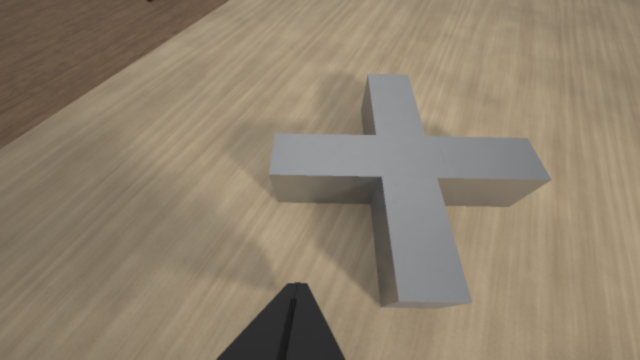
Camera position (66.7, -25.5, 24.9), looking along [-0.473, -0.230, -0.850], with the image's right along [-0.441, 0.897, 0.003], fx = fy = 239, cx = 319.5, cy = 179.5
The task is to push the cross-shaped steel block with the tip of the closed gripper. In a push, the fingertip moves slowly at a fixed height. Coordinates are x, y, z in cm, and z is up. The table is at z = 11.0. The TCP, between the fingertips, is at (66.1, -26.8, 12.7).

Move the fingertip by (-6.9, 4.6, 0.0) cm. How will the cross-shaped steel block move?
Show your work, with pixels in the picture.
The push goes from (297, 298) to (431, 214).
In the picture, it goes mostly right.
The center of mass is at (396, 171).
The push's line passes below the center of mass.
Pushing right, below the center of mass, turns it counterclockwise.
Answer: It slides, and turns counterclockwise by about 25° (seen from above).
